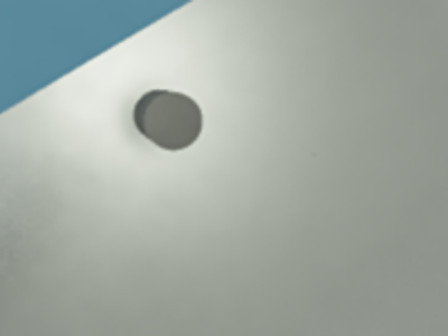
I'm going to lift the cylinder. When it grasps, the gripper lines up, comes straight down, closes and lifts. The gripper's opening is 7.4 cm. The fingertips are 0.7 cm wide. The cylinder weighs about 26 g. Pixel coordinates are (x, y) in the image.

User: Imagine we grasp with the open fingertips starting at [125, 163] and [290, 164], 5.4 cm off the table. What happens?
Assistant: The fingers miss it, and close on air.
